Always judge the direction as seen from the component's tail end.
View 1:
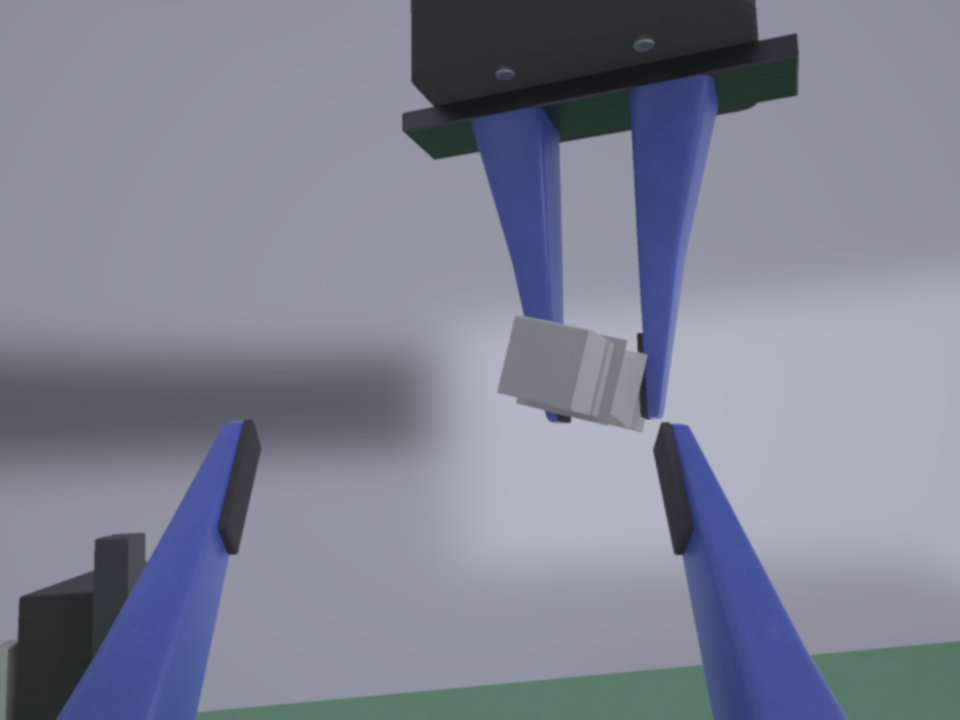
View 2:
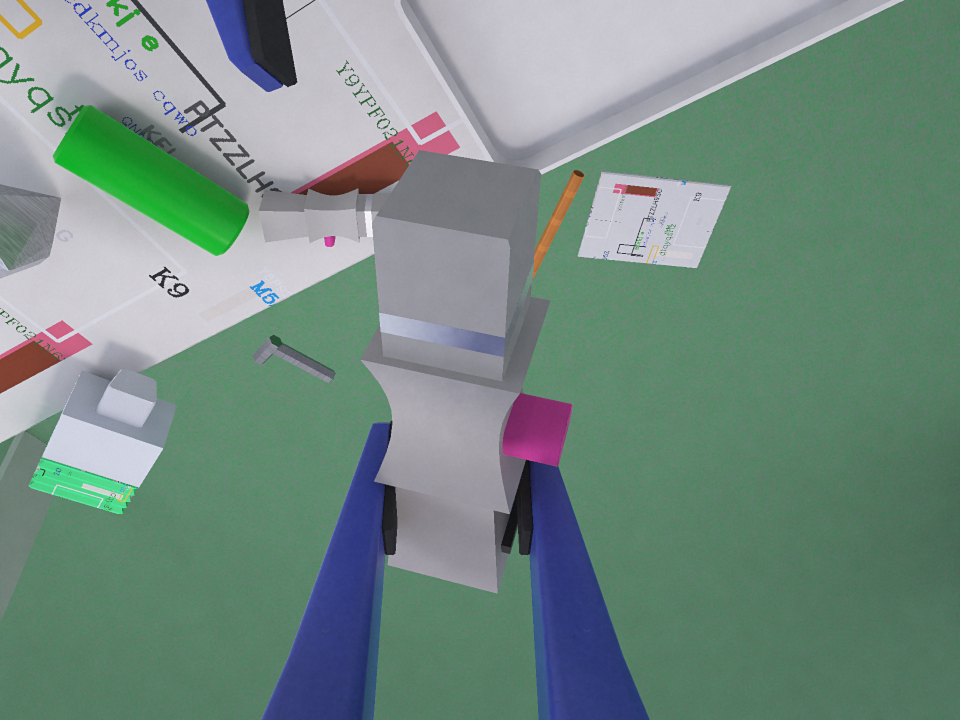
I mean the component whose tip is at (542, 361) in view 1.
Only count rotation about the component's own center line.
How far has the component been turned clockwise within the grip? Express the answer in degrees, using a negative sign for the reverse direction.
-16.1
